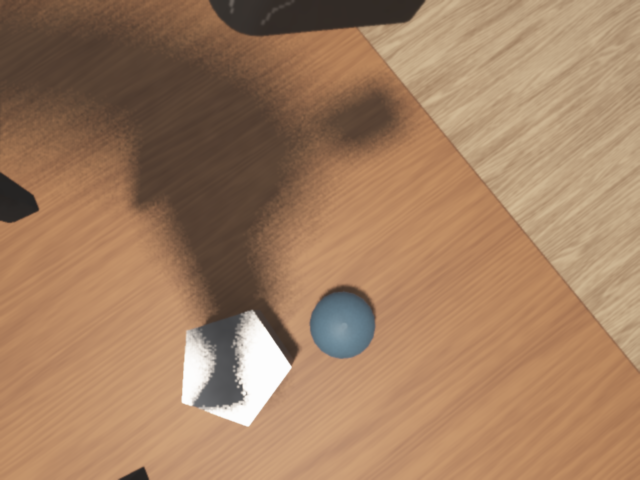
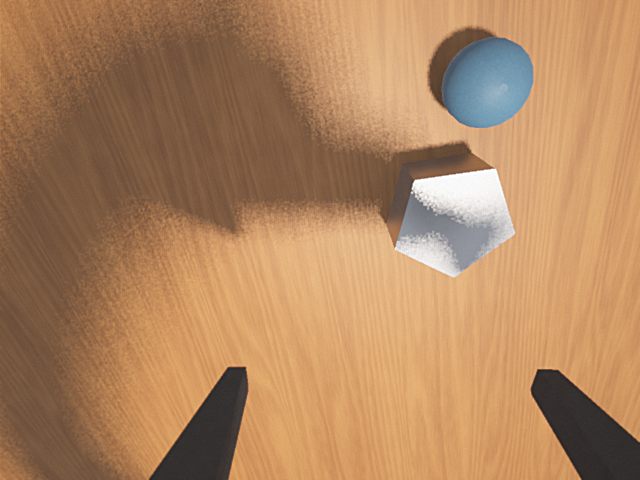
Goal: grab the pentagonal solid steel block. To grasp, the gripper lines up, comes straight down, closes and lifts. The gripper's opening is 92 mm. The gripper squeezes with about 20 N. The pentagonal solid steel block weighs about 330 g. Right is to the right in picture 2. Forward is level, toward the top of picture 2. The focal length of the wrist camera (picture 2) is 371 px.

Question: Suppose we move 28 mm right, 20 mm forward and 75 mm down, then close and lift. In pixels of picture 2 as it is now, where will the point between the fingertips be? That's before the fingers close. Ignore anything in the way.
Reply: (428, 225)

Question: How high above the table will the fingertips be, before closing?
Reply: 5 mm

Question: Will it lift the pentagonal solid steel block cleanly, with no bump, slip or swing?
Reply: Yes.
